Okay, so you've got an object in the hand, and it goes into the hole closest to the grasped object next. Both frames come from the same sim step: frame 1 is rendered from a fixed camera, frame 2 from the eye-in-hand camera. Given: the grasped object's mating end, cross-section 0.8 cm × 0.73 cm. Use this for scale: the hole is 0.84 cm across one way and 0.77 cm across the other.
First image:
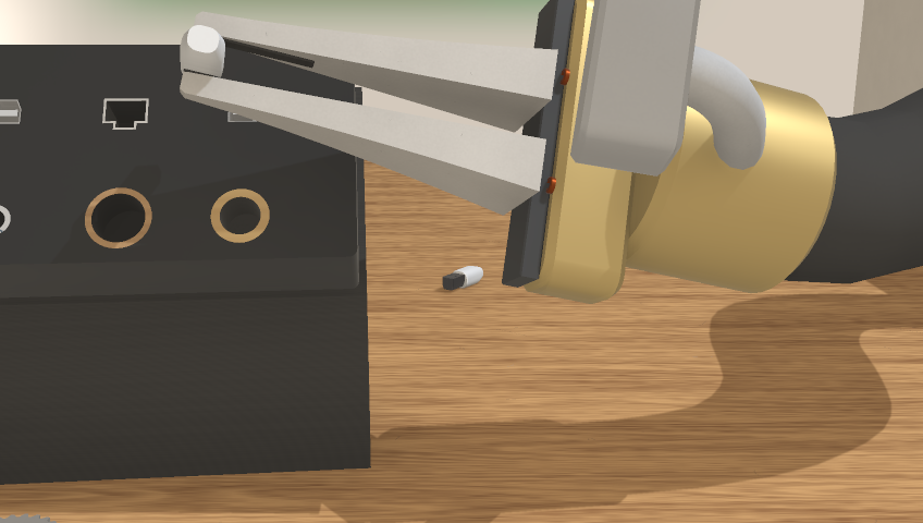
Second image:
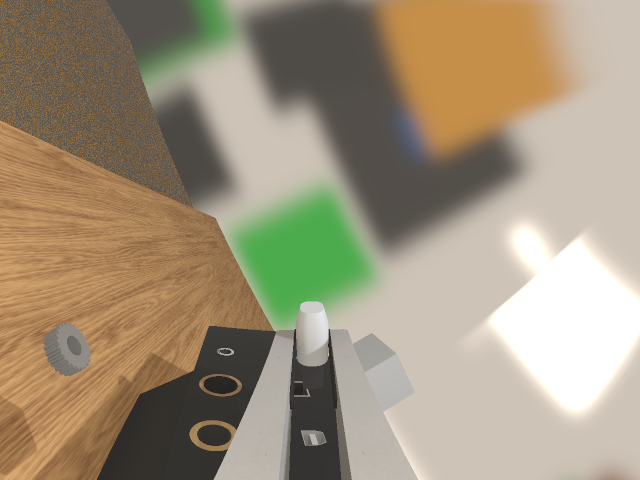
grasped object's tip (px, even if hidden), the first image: (201, 80)
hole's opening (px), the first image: (242, 110)
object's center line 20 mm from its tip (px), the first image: (202, 55)
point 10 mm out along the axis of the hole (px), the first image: (238, 94)
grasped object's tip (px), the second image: (313, 382)
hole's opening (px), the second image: (313, 437)
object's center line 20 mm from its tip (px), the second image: (312, 338)
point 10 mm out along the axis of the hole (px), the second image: (317, 417)
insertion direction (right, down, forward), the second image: [-0.13, 0.99, 0.06]
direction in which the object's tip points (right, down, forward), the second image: [0.00, 0.96, 0.27]
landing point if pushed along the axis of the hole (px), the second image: (307, 423)
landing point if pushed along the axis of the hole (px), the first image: (212, 112)
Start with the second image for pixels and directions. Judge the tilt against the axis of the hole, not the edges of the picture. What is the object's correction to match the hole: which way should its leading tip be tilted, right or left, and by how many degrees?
Left, 6 degrees
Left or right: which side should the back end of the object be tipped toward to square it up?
Right
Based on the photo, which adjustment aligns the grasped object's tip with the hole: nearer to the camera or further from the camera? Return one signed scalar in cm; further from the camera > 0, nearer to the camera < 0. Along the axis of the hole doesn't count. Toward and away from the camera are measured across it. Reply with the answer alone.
-0.88
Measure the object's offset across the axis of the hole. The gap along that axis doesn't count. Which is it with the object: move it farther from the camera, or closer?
Move it closer to the camera, 8.8 mm.
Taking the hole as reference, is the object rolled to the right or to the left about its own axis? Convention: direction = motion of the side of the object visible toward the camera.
left
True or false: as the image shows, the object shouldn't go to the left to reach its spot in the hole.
True
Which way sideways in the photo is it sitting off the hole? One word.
left
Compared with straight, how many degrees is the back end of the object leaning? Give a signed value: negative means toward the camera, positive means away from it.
-13°
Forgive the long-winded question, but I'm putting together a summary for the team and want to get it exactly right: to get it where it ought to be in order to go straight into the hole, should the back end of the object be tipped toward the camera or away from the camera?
Away
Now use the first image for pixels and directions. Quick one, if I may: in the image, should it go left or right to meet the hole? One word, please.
right
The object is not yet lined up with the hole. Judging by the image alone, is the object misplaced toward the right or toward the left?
Toward the left
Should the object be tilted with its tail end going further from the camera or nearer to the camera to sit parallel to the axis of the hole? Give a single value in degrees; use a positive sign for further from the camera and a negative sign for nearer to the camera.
+12
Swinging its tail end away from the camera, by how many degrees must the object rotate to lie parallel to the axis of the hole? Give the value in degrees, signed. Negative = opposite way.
+12
